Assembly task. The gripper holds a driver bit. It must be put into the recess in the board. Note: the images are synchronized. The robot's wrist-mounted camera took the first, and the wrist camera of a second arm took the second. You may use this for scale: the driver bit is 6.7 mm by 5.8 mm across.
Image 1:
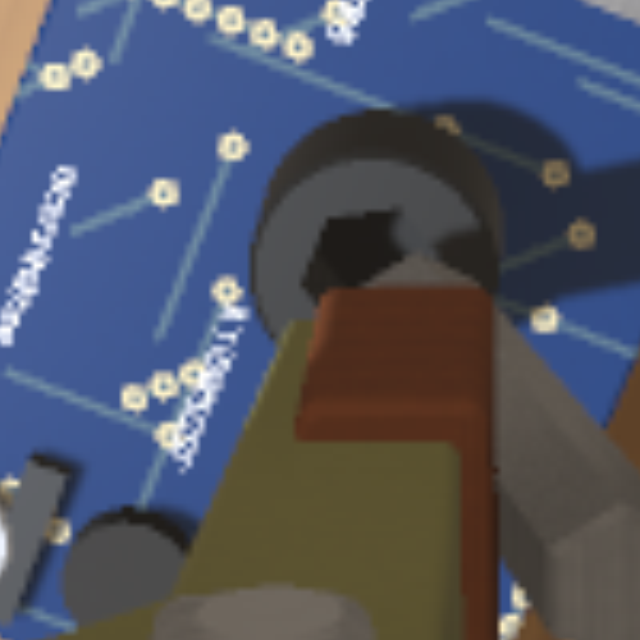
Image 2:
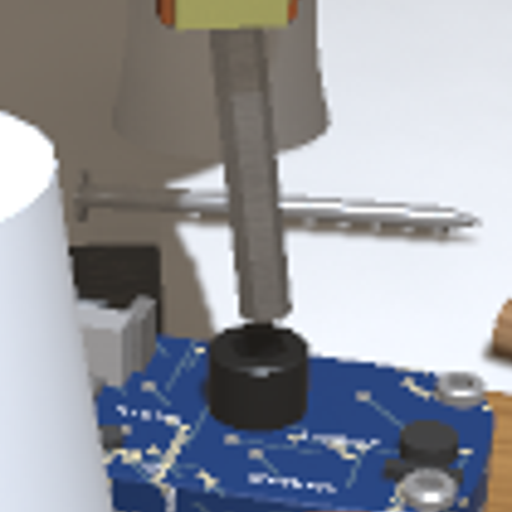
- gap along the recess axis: 2.8 mm

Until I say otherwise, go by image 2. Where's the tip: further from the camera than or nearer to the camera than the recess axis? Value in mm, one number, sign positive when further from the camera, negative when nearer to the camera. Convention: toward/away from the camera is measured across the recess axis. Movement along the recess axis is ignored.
2.6

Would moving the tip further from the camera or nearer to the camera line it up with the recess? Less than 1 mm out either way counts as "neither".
nearer
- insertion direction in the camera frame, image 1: [0.07, -0.36, 0.93]
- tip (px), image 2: [266, 316]

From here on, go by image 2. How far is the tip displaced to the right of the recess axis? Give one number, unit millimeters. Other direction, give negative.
0.9
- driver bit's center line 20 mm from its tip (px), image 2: [250, 166]

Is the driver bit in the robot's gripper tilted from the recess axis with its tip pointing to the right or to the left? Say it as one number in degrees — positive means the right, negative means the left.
7

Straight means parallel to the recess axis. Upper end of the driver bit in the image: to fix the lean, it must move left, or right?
right

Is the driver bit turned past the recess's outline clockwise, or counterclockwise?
counterclockwise

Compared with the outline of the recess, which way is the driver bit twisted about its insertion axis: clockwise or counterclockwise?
It's twisted counterclockwise.
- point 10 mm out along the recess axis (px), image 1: [363, 331]
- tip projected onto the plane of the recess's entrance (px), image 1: [419, 299]
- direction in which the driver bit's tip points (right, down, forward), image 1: [-0.12, -0.27, 0.96]

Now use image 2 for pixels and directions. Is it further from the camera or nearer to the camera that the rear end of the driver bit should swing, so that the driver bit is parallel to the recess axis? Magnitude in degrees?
10 degrees nearer

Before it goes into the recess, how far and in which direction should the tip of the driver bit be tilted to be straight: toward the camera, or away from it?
10° away from the camera
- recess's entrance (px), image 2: [258, 345]
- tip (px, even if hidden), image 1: [417, 314]
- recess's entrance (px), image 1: [373, 274]
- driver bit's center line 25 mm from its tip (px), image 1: [498, 421]
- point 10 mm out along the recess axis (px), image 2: [260, 276]
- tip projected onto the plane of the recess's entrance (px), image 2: [266, 336]

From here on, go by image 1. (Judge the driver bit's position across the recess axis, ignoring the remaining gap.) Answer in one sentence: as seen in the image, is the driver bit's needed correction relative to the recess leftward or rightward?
Its needed correction is leftward.
